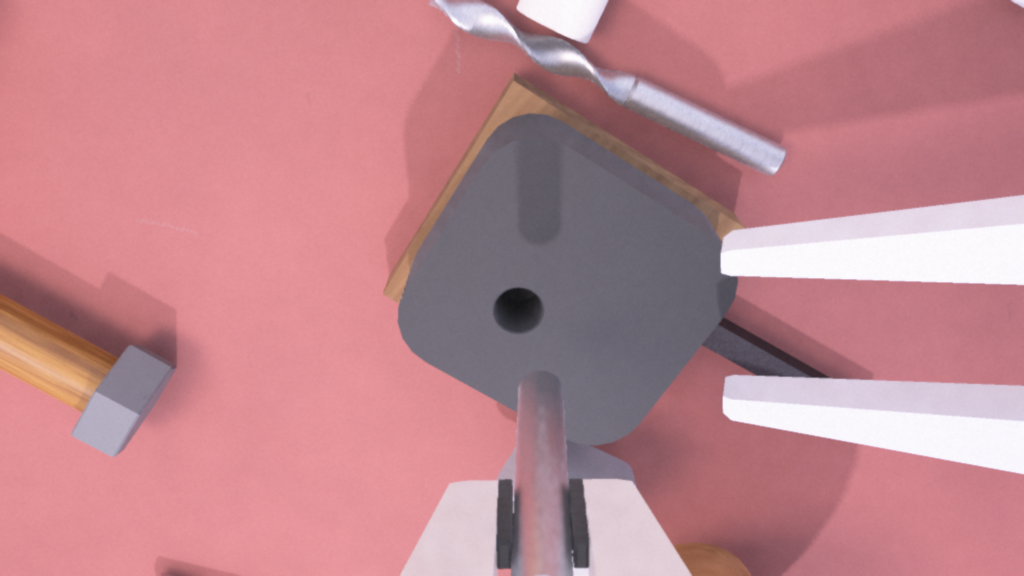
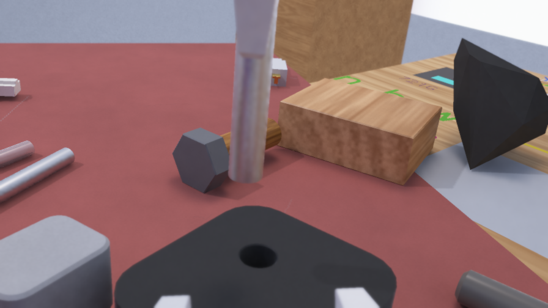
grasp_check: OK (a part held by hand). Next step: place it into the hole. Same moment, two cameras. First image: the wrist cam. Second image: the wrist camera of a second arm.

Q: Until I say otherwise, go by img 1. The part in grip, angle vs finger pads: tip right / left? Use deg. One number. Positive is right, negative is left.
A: 1
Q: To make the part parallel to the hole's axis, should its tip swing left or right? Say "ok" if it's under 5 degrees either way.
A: ok
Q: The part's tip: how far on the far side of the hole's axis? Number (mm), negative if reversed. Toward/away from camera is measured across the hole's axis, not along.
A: 5
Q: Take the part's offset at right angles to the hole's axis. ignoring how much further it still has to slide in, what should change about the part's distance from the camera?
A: make it closer
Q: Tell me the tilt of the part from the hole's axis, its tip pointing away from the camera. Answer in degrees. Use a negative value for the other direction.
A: 0
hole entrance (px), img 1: (518, 310)
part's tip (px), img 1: (540, 390)
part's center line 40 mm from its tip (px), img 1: (541, 522)
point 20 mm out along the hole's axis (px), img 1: (518, 351)
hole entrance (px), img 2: (258, 255)
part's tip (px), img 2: (245, 175)
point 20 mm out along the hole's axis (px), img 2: (263, 193)
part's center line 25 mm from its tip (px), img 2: (252, 78)
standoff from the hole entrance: 27 mm
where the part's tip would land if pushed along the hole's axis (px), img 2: (239, 262)
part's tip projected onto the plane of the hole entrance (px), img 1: (538, 330)
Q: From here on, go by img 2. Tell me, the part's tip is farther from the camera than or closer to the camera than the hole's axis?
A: closer
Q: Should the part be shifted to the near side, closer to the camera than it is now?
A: No
